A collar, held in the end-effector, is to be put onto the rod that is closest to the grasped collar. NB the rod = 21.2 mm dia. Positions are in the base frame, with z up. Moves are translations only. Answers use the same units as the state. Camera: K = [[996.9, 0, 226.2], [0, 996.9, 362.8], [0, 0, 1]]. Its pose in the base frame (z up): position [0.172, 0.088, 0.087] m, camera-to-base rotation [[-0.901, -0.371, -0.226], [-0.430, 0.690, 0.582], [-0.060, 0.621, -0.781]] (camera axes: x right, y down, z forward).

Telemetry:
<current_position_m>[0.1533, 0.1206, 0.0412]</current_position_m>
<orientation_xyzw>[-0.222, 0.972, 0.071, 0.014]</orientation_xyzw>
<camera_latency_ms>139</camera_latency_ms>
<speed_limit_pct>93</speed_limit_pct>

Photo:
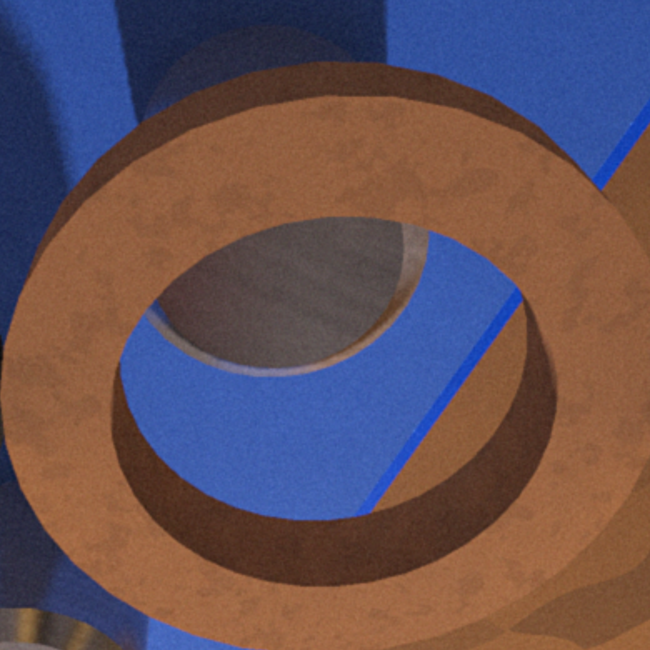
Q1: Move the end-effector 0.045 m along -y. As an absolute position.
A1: [0.1533, 0.0756, 0.0412]

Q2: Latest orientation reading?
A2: [-0.222, 0.972, 0.071, 0.014]

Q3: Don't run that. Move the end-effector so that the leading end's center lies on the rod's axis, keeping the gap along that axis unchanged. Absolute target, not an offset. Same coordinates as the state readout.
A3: [0.1580, 0.1177, 0.0408]
